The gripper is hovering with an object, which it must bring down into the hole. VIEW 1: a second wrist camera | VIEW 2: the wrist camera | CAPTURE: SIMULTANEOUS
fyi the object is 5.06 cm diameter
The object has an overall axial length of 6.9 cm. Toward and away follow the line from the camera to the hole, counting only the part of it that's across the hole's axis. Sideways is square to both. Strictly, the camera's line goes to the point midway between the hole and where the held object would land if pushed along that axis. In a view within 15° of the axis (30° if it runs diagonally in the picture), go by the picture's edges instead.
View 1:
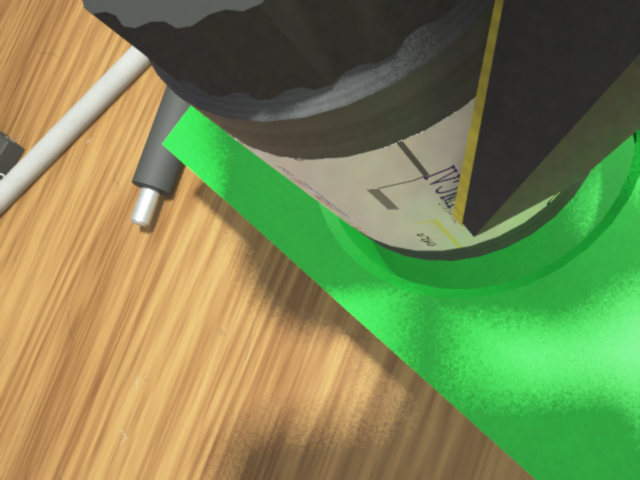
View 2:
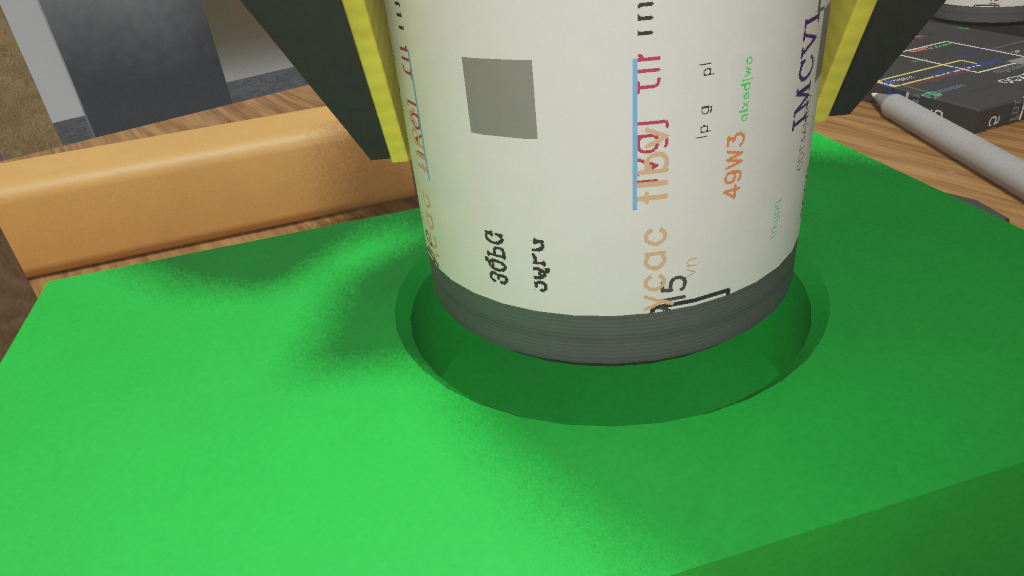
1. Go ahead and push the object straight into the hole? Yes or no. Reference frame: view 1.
Yes. It's lined up and straight, so guide it straight in.
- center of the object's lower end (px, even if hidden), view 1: (454, 129)
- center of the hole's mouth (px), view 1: (462, 134)
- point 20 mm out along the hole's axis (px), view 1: (430, 80)
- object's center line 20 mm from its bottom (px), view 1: (421, 74)
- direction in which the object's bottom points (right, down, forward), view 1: [0.45, 0.28, 0.85]
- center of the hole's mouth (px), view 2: (602, 281)
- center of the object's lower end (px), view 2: (606, 267)
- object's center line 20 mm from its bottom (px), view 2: (603, 136)
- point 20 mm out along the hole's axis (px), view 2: (599, 152)
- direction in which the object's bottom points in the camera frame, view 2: [0.09, 0.85, 0.52]
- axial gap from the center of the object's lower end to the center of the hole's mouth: 2.0 mm
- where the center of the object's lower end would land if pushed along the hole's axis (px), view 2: (606, 278)
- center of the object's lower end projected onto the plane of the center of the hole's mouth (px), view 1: (457, 134)
